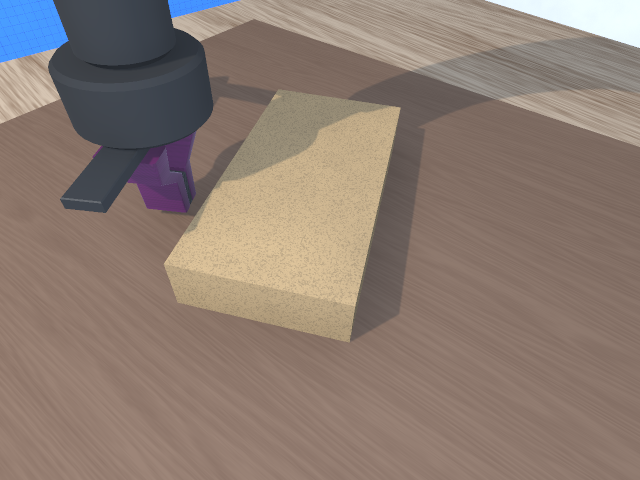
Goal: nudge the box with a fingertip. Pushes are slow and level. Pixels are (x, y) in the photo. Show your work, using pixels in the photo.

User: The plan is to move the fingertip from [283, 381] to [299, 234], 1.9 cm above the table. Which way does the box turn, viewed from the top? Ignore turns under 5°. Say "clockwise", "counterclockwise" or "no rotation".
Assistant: Center of mass: [306, 189]
Looking along the push, its line passes 0.1 cm left of the center of mass.
That leaves almost no lever to turn it.
Answer: no rotation
